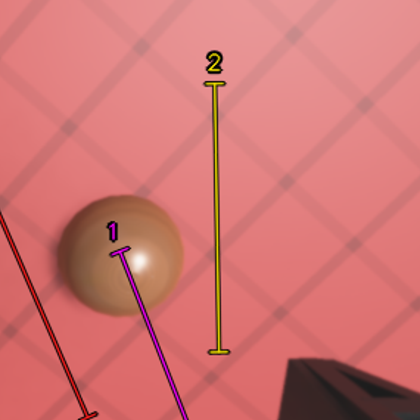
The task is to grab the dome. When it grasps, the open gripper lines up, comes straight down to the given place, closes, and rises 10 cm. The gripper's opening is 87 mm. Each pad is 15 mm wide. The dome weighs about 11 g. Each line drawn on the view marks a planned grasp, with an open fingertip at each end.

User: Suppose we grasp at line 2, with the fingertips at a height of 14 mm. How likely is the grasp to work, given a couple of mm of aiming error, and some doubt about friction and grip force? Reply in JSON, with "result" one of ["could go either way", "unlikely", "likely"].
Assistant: {"result": "unlikely"}
